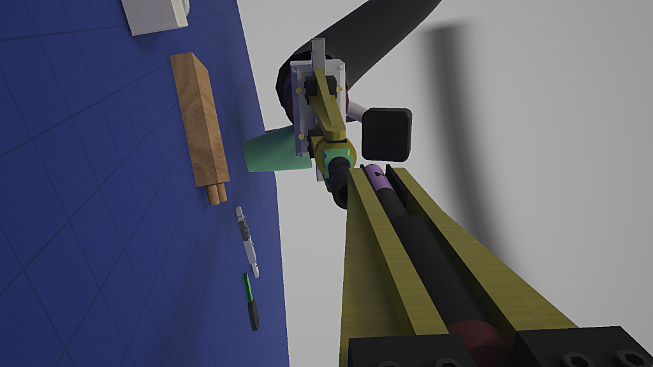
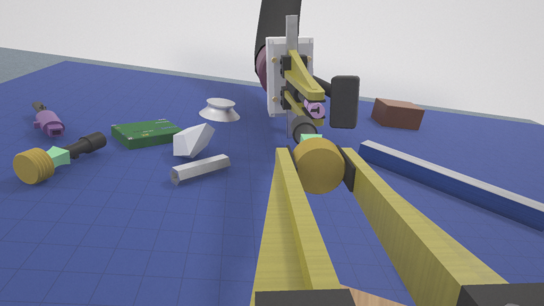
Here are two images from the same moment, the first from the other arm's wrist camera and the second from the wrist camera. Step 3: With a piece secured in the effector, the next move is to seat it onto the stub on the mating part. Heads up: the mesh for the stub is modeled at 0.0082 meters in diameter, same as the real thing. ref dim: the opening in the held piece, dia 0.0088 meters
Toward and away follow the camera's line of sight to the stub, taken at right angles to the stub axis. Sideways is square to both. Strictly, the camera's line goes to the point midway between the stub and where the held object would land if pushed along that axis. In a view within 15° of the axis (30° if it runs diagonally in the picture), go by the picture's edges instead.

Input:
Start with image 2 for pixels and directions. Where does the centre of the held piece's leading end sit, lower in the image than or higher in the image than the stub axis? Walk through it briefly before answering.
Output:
Leading end at [302, 126], stub at [317, 111]
Gap along the axis ≈ 2.3 mm
Pushed straight on, it lands at [301, 125]
Its miss has a component of 13.6 px down in the image
Scale that way ≈ 1.73 px/mm
Offset = 13.6 / 1.73 = 7.9 mm
So: Lower

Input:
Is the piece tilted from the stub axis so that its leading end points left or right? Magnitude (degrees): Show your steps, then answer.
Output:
Leading end at [302, 126]
50 mm back along its center line: [314, 159]
If it were straight, that would be at [320, 159]
The difference has a component of 5.7 px left
At about 2.33 px/mm, that's 5.7 / 2.33 = 2.4 mm
Its back end leans asin(2.4 / 50) = 3° that way, so its leading end points right
So: Right, 3 deg
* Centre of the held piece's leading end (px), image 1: [349, 194]
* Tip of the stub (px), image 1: [371, 174]
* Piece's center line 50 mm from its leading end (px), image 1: [336, 159]
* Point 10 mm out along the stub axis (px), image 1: [367, 165]
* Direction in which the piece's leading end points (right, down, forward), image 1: [0.08, 0.32, -0.94]
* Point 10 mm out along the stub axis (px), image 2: [321, 115]
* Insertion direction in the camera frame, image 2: [-0.08, -0.34, 0.94]
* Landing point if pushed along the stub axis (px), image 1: [350, 196]
